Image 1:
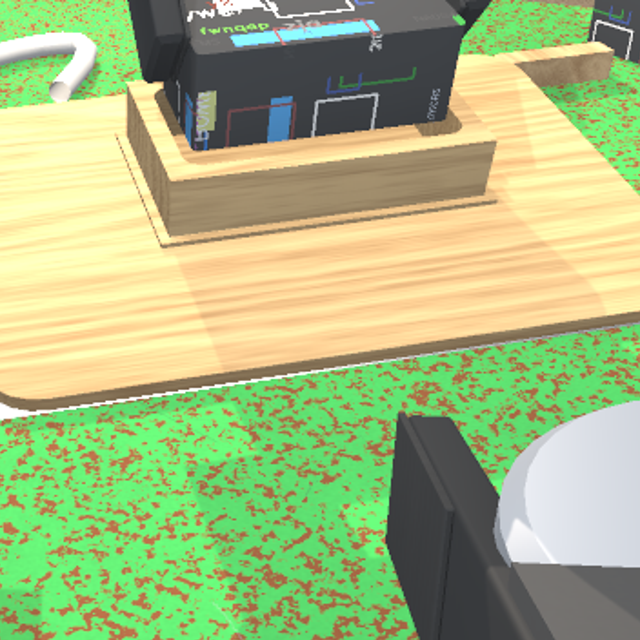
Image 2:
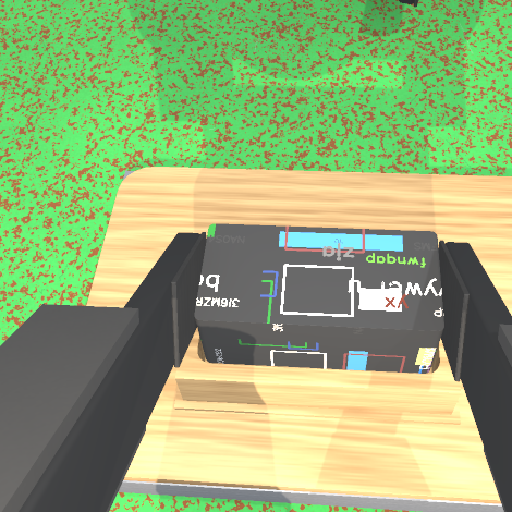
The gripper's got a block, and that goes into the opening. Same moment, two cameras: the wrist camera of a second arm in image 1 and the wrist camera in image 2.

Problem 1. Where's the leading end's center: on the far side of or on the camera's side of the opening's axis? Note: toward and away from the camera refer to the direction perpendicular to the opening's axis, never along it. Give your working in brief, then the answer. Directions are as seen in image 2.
Image 2: leading end at (318,319), opening at (319,312)
Image 1: leading end at (301,103), opening at (304,109)
Let g be the gap along the axis, d the offset away from image 2's camera, and s the offset to the right in image 2
s ≈ 0.0 mm
In image 2 it looks -1.8 mm out along the axis: 0.51 g + 0.86 d = -1.8
In image 1 it looks 1.2 mm out along the axis: 0.87 g - 0.45 d - 0.19 s = 1.2
Solving: g = 0.2 mm, d = -2.2 mm
Answer: Camera's side
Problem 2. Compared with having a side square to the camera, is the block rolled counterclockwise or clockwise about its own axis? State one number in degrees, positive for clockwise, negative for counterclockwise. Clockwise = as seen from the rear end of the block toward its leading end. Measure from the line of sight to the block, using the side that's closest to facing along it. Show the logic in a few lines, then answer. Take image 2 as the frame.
Across its leading end, its midline runs from (212,315) to (427,324)
Square to the camera, that would run from (211,316) to (427,323)
So it's rolled about 1° clockwise
Answer: 1
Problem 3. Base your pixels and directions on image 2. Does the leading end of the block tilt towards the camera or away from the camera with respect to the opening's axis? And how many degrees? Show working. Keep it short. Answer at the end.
Leading end at (318,319)
20 mm back along its center line: (319,274)
If it were straight, that would be at (319,274)
The difference has a component of 0.1 px towards the camera
At about 3.82 px/mm, that's 0.1 / 3.82 = 0.0 mm
Its rear end leans asin(0.0 / 20) = 0° that way
Answer: 0°
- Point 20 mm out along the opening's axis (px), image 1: (315,15)
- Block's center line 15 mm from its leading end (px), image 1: (309,33)
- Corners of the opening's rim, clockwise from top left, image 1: (150,89), (409,59), (468,131), (186,167)
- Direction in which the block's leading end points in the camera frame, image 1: [0.02, 0.71, 0.70]
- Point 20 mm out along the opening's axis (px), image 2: (320,266)
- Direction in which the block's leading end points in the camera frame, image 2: [0.04, 0.58, 0.81]
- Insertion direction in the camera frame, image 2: [0.04, 0.58, 0.81]
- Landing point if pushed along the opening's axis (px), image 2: (318,320)
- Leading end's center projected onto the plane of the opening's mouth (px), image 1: (301,104)
